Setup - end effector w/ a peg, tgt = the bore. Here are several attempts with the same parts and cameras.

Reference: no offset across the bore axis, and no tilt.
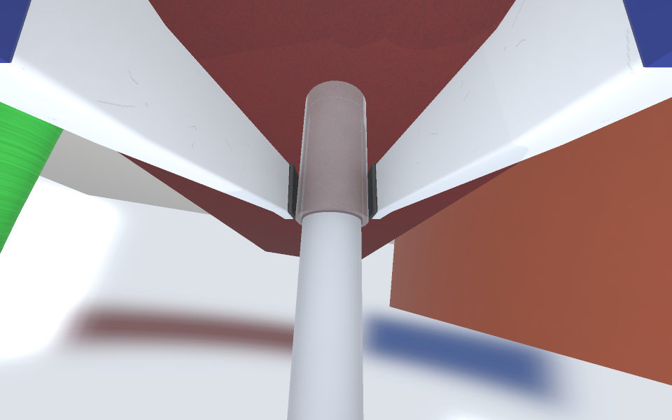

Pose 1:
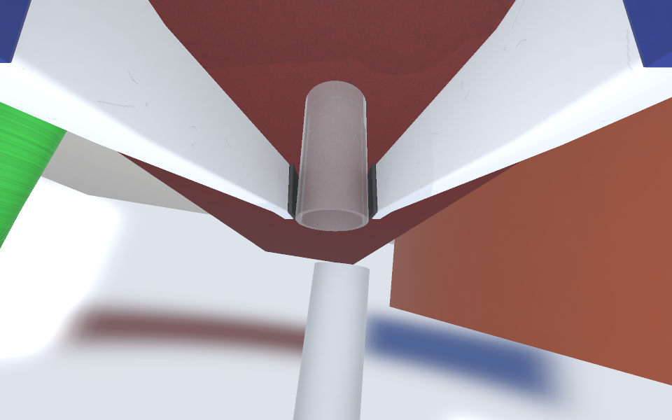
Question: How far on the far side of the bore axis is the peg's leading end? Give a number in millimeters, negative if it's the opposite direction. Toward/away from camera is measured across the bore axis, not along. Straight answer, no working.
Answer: 16.2
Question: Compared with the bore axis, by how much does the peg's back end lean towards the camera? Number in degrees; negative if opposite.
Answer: -1
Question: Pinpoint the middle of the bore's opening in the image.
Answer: (332, 221)
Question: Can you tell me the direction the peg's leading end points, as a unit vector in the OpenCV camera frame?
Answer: [0.11, -0.94, 0.33]

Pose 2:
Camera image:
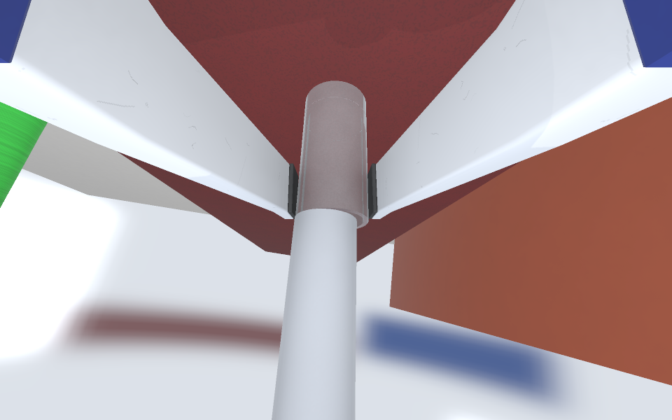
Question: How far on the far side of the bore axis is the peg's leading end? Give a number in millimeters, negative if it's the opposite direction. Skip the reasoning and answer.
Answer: -6.8
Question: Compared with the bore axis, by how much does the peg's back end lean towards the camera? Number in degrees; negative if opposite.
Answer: 2
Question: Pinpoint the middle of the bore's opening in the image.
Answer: (332, 221)
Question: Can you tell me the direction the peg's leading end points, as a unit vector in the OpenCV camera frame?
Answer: [0.04, -0.92, 0.39]

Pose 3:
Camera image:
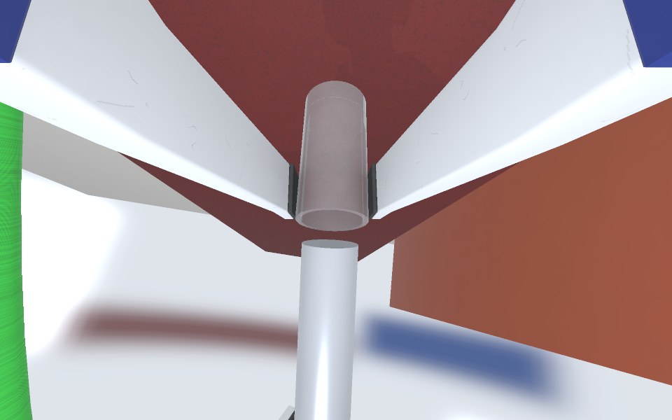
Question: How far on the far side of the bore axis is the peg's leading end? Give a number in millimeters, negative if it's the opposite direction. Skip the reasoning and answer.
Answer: 8.5
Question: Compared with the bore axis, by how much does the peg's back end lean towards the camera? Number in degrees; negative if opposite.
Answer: -22
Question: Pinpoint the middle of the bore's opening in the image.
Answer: (332, 221)
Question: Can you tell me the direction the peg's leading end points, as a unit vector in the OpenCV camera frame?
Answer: [0.04, -1.00, -0.02]

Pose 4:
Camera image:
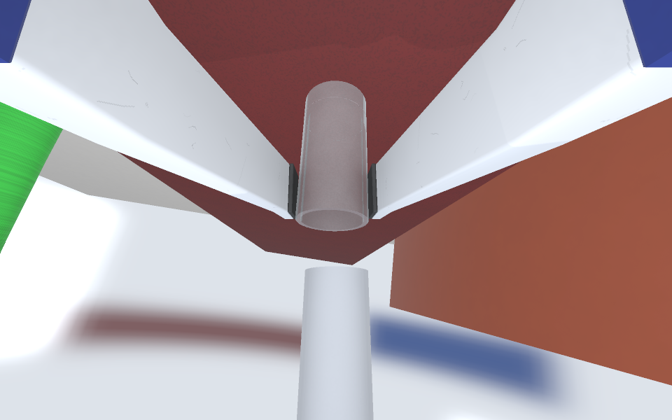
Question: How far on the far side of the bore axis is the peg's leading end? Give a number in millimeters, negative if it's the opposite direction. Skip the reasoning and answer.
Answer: 0.2
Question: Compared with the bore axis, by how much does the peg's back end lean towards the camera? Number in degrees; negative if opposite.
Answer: 1
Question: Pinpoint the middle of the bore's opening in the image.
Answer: (332, 221)
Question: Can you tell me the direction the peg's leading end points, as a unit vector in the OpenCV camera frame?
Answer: [0.01, -0.93, 0.37]

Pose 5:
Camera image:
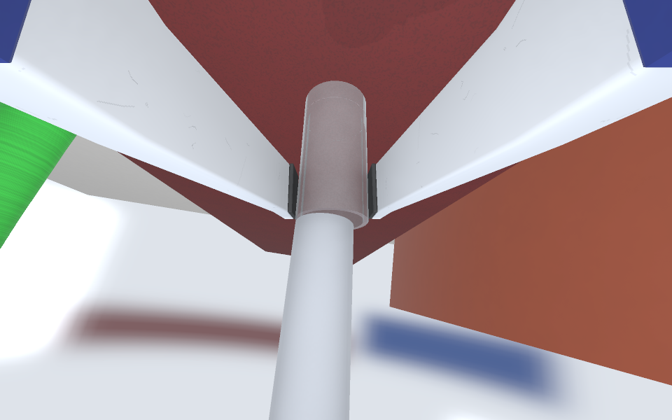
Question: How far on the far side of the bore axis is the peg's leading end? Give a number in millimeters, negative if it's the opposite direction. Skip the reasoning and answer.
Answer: 1.7
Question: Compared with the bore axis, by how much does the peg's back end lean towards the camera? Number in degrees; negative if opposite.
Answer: 5
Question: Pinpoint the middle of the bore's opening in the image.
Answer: (332, 221)
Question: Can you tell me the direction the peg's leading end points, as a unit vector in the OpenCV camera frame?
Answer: [0.05, -0.90, 0.44]

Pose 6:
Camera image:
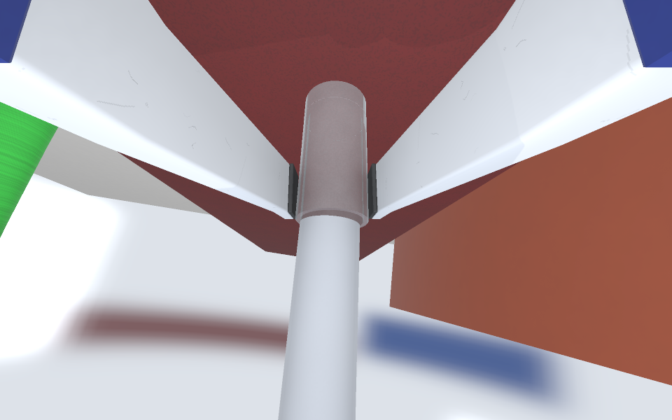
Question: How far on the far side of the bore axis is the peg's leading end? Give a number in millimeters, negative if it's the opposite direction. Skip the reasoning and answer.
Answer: -2.1
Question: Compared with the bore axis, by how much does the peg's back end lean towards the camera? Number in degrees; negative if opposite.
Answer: -1
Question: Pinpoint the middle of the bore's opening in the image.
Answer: (332, 221)
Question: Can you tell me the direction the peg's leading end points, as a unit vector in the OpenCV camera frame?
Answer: [0.06, -0.94, 0.34]

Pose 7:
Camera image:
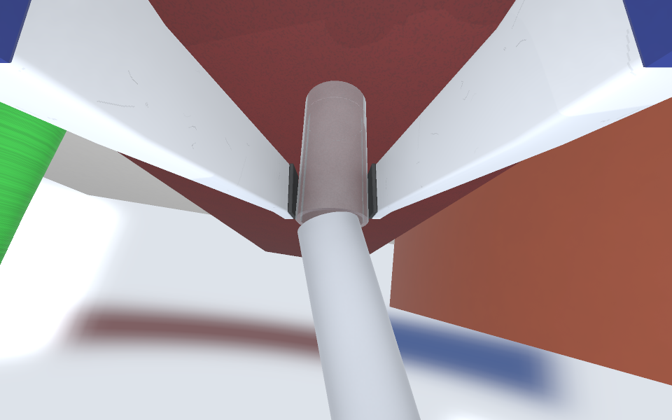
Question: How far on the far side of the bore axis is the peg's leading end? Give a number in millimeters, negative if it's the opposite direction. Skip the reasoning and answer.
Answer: -6.1
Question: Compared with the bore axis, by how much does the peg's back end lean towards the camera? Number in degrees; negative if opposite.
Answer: 7
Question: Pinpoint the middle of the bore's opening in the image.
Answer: (332, 221)
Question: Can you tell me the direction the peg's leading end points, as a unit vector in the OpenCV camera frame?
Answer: [-0.23, -0.87, 0.44]
